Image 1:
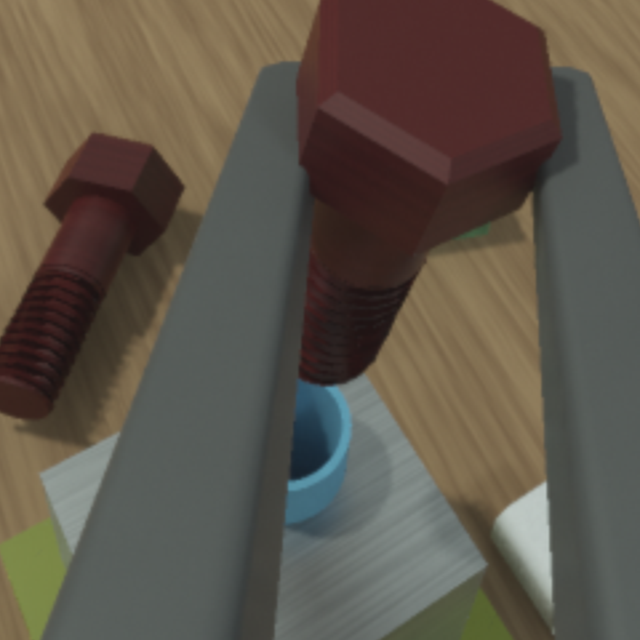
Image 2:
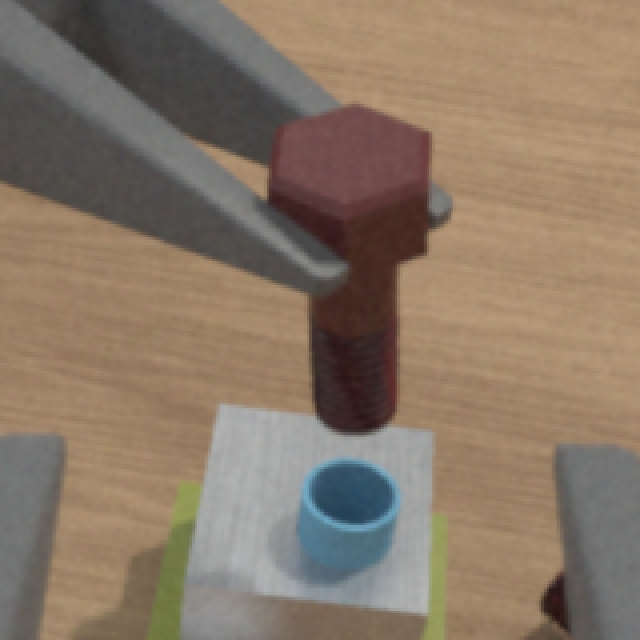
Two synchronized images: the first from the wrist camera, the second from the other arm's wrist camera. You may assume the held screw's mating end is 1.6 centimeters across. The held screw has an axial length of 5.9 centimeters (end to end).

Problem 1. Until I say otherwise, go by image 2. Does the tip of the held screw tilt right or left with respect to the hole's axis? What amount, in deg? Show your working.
Tip at [355, 406]
50 mm back along its center line: [351, 197]
If it were straight, that would be at [392, 180]
The difference has a component of 37.1 px left
At about 6.22 px/mm, that's 37.1 / 6.22 = 6.0 mm
Its tail end leans asin(6.0 / 50) = 7° that way, so its tip points right
Answer: Right, 7 degrees

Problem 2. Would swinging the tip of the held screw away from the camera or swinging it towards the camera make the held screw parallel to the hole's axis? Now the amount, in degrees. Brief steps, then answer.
If it were straight, the held screw would be seen about 48° from end-on
It's seen about 42° from end-on
Its tail end leans 48 - 42 = 6° towards the camera, so its tip points away from the camera
Answer: Towards, 6 degrees

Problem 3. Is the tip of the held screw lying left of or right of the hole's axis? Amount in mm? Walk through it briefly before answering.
Tip at [355, 406], hole at [351, 493]
Gap along the axis ≈ 26.5 mm
Pushed straight in, it lands at [339, 505]
Its miss has a component of 10.1 px left
Scale that way ≈ 5.12 px/mm
Offset = 10.1 / 5.12 = 2.0 mm
Answer: Left, 2.0 mm

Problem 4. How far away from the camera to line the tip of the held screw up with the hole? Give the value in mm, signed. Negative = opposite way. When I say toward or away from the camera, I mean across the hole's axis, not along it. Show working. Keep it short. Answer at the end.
Image 2: tip at [355, 406], hole at [351, 493]
Image 1: tip at [323, 333], hole at [286, 426]
Let g be the gap along the axis, d the offset away from image 2's camera, and s the offset to the right in image 2
s ≈ -2.0 mm
In image 2 it looks 15.8 mm out along the axis: 0.7 g + 0.72 d = 15.8
In image 1 it looks 4.3 mm across the axis (right is positive): -0.88 d - 0.47 s = 4.3
Solving: g = 26.5 mm, d = -3.8 mm
Answer: 3.8
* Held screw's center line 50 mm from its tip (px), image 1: [419, 112]
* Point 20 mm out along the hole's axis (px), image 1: [290, 358]
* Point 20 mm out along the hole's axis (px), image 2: [364, 419]
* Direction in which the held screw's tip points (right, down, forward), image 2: [0.02, 0.71, 0.71]
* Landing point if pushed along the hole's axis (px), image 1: [315, 425]

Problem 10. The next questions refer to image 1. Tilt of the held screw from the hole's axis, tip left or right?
Left

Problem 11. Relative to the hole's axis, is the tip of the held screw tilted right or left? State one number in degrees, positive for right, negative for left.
-9
